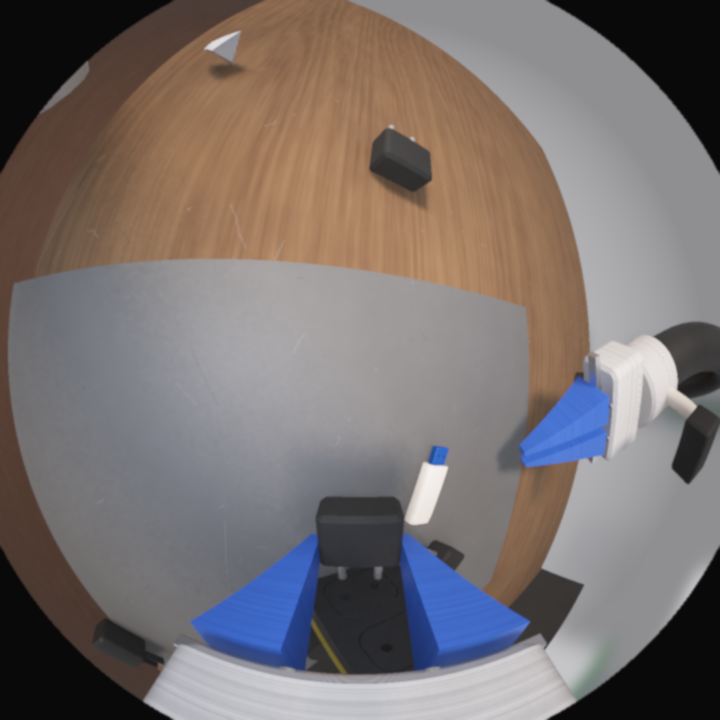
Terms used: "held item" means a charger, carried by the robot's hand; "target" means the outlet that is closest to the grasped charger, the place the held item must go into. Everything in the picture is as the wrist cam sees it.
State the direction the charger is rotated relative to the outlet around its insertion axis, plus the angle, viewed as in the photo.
clockwise, 29.4°
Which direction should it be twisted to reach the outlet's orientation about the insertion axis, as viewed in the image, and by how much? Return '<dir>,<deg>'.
counterclockwise,29.4
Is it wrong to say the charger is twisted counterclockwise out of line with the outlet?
Yes
